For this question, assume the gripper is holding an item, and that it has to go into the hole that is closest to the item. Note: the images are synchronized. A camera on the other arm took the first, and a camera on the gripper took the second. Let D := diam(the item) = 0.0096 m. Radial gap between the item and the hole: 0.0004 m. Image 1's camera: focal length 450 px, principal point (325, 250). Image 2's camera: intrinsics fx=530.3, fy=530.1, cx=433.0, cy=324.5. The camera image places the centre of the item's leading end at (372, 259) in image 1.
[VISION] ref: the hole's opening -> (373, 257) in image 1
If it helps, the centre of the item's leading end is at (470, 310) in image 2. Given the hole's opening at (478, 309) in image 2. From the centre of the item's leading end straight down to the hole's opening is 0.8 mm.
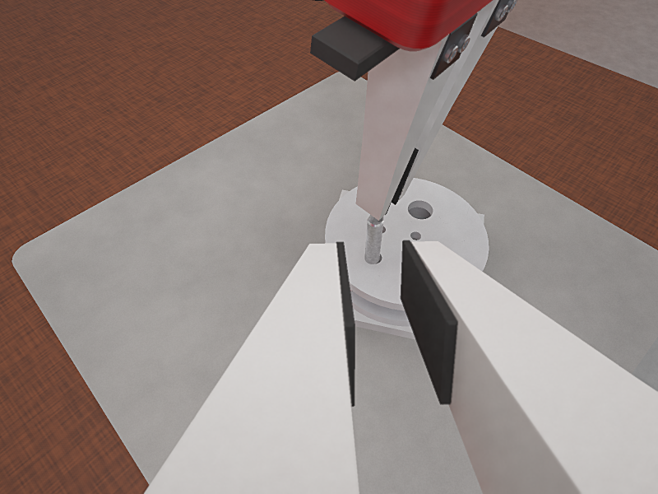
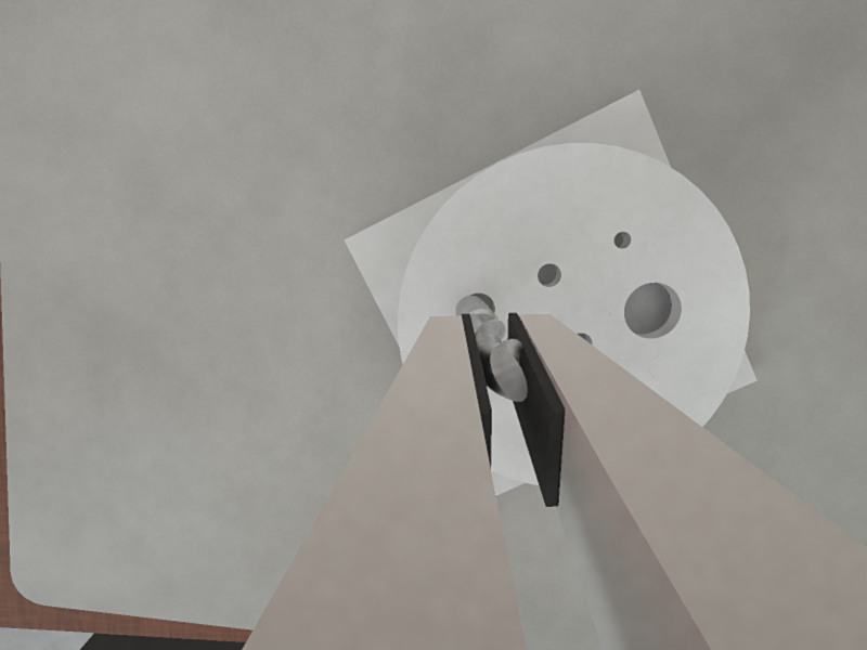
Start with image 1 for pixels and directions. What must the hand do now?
Tilt the item's rear end 2° towards the camera, pivoting on its leading end. Shift the item 1.1 mm right and 2.2 mm away from the camera. Then guide it straight in.
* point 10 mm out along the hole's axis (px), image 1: (375, 248)
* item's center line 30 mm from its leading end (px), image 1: (374, 228)
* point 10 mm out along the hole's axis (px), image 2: (480, 314)
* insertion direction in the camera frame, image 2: [0.02, -0.18, 0.98]
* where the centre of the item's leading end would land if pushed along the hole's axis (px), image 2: (470, 310)
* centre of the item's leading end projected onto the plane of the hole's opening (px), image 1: (371, 259)
